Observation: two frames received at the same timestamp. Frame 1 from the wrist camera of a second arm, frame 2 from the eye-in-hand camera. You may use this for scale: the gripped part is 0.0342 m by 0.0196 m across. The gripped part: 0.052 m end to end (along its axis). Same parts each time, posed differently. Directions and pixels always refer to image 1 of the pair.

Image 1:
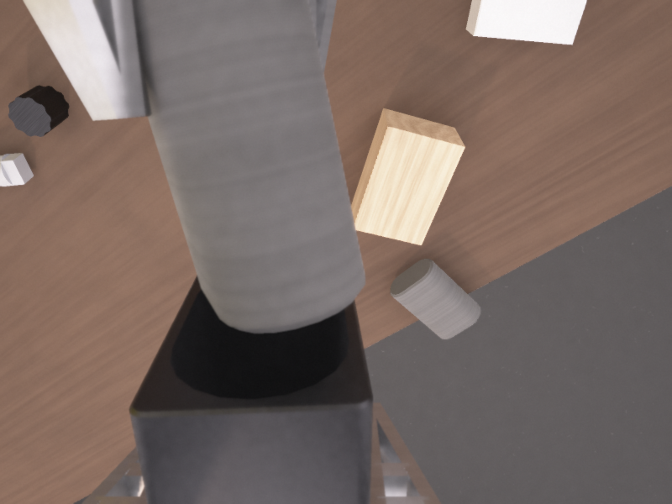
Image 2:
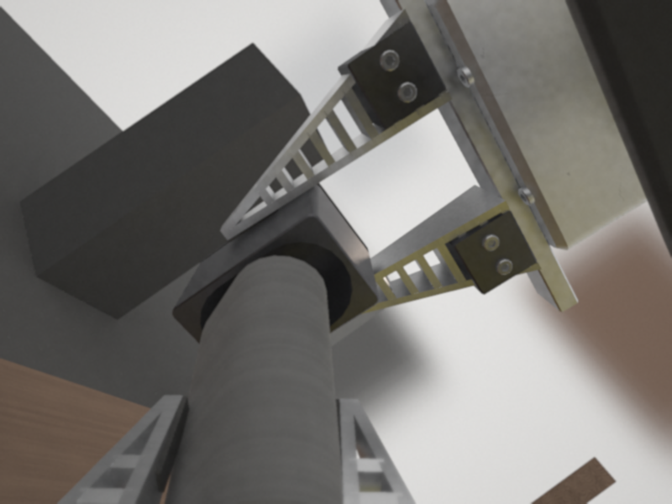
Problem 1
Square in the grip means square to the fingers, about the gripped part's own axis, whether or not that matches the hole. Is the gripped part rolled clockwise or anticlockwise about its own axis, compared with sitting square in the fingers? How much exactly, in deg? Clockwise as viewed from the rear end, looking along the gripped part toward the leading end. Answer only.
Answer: 31.2 degrees clockwise
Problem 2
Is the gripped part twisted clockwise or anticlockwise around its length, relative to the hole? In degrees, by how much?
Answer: 21.7 degrees anticlockwise
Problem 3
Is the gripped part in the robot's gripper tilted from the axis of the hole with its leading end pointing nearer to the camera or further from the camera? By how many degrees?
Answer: 6.0 degrees nearer

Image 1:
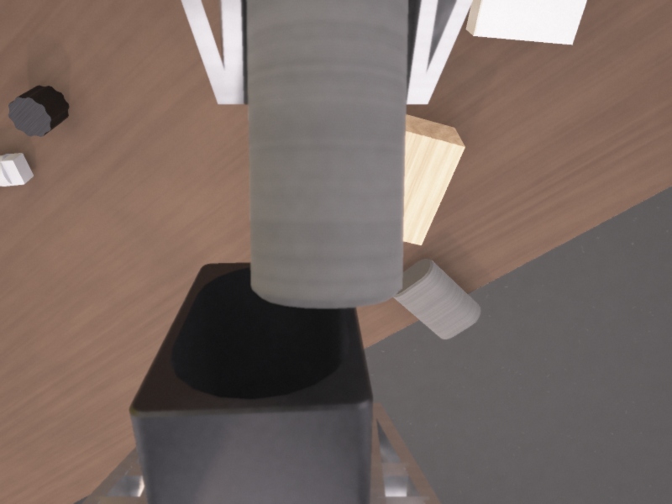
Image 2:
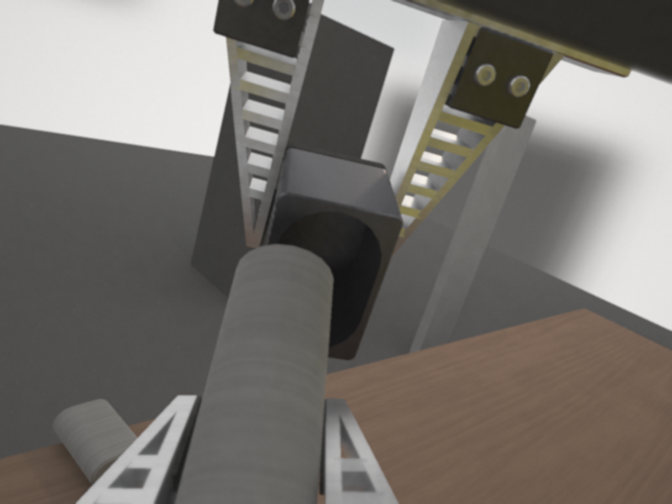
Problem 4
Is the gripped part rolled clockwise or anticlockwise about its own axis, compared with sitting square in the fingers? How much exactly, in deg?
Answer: 11.5 degrees clockwise
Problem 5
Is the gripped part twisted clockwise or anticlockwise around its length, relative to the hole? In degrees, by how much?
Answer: 0.5 degrees anticlockwise
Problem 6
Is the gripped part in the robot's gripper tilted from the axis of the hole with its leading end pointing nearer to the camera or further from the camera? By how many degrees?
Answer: 14.6 degrees nearer

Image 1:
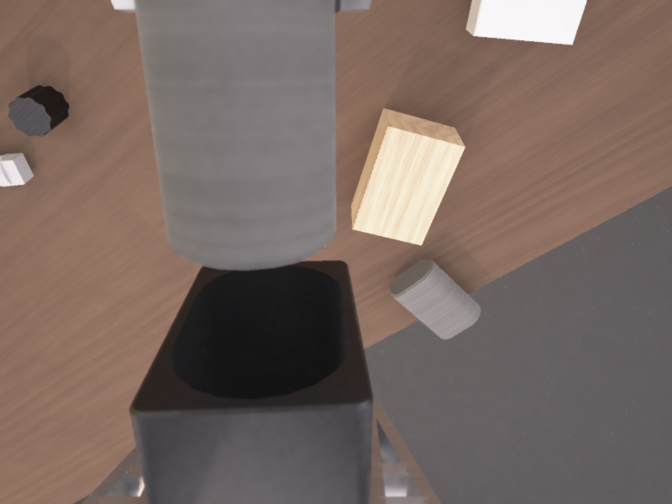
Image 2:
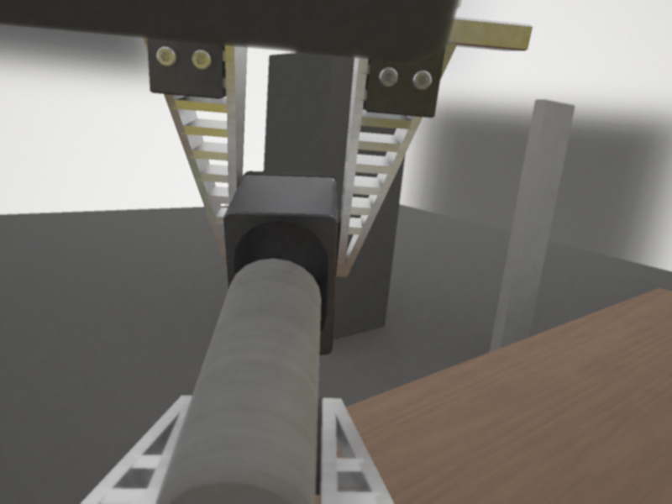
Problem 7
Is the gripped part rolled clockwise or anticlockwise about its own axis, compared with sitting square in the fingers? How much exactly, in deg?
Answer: 0.0 degrees
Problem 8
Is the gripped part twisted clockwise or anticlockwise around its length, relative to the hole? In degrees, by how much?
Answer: 0.0 degrees
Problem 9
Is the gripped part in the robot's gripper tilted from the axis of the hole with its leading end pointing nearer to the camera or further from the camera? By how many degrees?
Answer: 0.0 degrees
